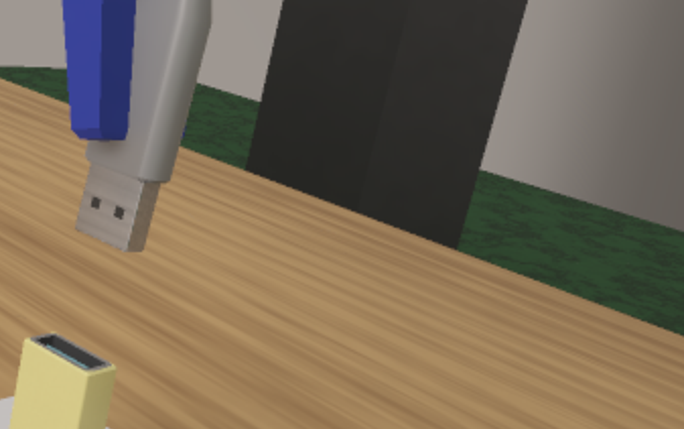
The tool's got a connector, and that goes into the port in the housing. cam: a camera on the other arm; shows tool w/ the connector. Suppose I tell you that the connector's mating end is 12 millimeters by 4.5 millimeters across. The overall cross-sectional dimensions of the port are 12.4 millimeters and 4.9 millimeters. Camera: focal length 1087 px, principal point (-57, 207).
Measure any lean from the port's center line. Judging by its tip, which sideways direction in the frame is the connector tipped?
Left

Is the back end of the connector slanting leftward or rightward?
It slants rightward.

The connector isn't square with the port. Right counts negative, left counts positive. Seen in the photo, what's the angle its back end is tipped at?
-3.4°

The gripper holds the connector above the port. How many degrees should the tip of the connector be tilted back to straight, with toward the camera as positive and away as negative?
-3.9°

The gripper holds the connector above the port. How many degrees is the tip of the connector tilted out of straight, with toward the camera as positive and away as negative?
+3.9°

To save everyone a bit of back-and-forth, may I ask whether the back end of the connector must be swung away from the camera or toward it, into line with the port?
Toward

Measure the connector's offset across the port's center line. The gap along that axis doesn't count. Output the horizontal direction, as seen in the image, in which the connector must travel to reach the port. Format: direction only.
left

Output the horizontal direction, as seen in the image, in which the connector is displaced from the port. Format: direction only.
right

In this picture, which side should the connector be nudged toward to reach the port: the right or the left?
It should be nudged toward the left.

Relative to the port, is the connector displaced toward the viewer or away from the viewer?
Away from the viewer
